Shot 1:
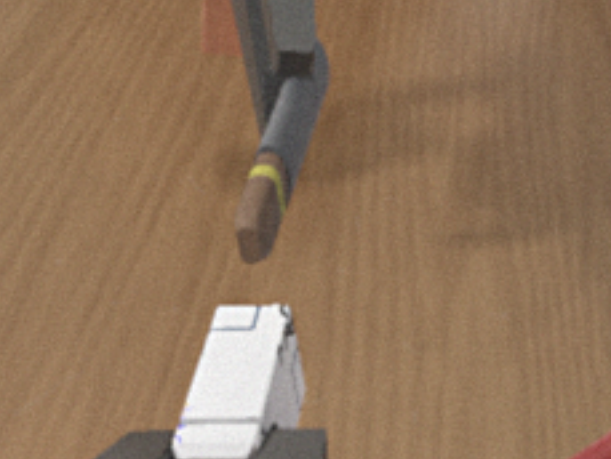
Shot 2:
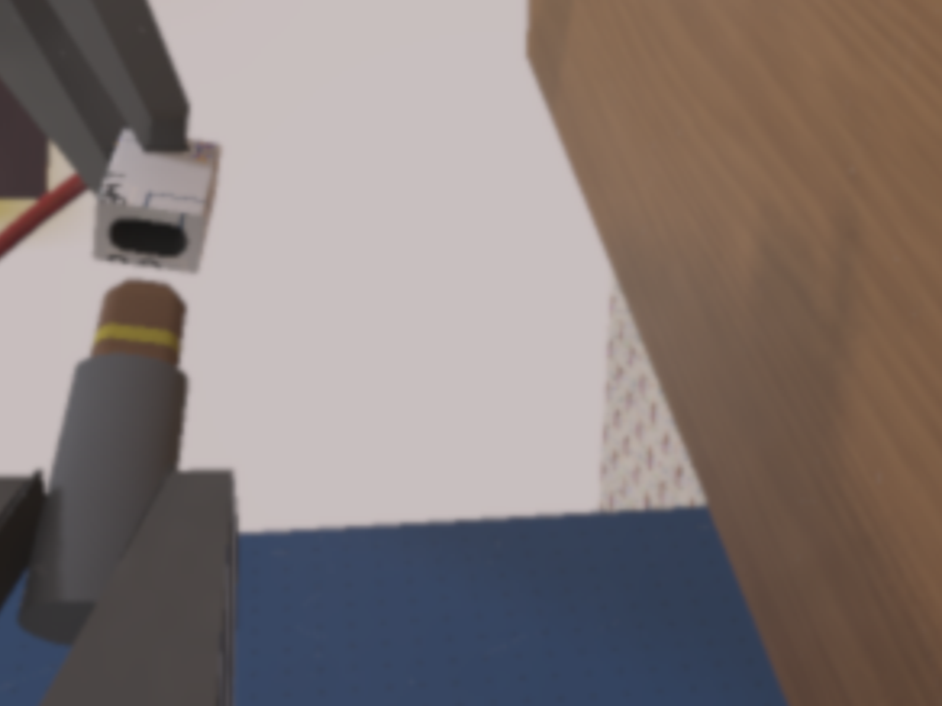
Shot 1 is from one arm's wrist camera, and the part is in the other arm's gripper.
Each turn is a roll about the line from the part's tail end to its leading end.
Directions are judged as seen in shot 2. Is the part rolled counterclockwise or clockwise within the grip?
Clockwise
